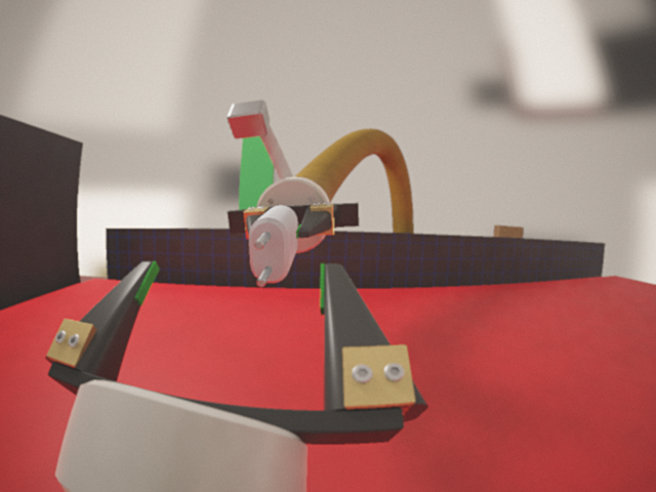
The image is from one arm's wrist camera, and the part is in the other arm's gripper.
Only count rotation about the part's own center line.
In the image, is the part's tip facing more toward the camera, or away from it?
toward

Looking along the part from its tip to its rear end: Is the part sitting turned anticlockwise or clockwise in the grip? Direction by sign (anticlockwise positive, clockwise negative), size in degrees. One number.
-5

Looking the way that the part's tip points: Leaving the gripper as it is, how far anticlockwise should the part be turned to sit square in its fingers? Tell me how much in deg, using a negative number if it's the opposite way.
-5

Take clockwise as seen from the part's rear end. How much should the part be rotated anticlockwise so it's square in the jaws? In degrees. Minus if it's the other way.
-5

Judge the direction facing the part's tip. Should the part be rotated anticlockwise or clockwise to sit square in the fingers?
anticlockwise
